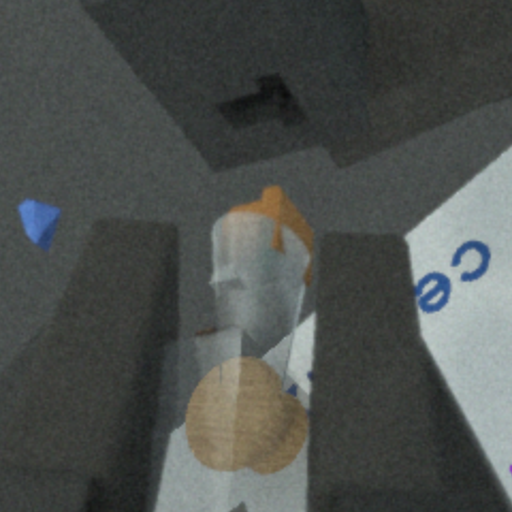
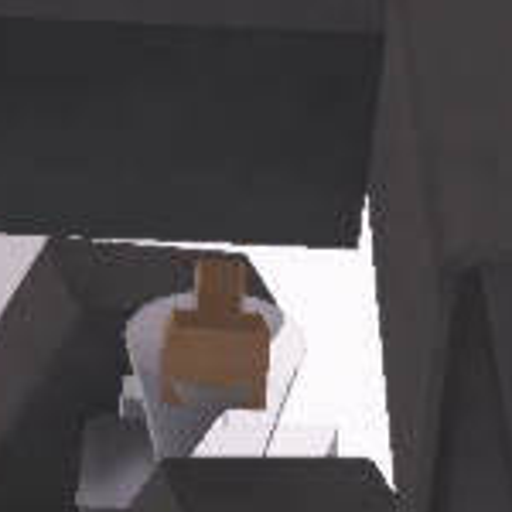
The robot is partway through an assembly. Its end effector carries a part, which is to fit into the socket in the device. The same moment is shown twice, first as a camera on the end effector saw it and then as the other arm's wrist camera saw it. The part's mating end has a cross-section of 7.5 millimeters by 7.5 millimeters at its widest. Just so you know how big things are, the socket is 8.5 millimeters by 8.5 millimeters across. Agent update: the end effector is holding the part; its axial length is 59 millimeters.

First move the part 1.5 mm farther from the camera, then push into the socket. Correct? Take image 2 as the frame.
Yes. It's already straight, so go ahead.
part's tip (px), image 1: (264, 208)
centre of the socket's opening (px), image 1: (259, 107)
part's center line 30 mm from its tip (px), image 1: (244, 481)
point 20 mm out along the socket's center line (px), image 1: (246, 260)
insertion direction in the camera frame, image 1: [0.05, -0.84, 0.54]
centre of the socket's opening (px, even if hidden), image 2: (224, 140)
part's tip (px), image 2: (218, 294)
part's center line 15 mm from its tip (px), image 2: (211, 422)
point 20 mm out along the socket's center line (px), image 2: (214, 330)
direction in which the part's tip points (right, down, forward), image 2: [0.02, -0.75, -0.66]
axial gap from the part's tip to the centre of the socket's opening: 13.9 mm
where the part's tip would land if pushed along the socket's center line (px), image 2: (226, 157)
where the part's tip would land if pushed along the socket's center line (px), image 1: (272, 105)
